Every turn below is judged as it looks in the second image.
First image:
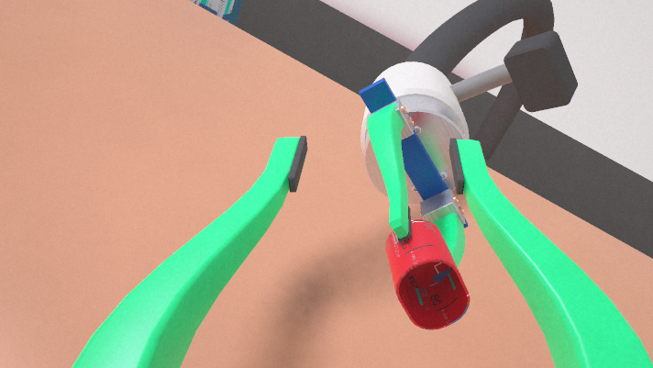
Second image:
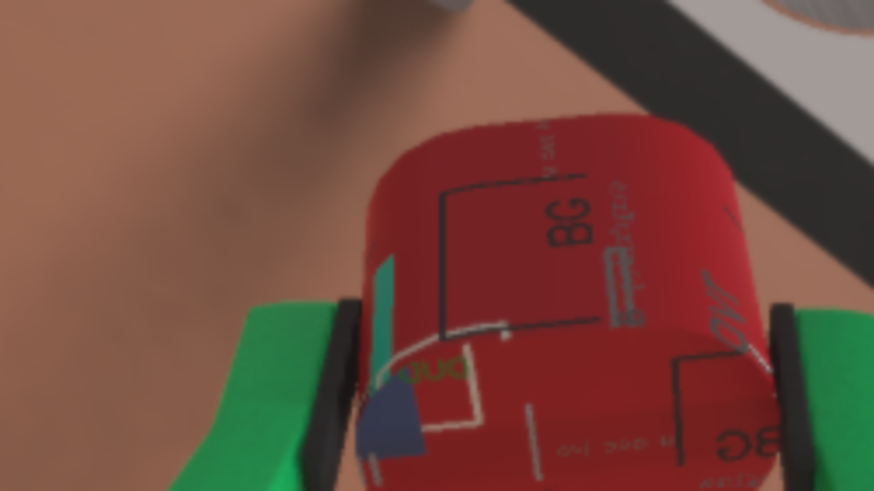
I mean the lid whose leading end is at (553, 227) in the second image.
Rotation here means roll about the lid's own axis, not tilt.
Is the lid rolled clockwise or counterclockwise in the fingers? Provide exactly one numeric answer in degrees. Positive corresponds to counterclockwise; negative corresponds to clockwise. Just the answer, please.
4.6
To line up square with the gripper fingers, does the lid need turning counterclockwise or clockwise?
Clockwise
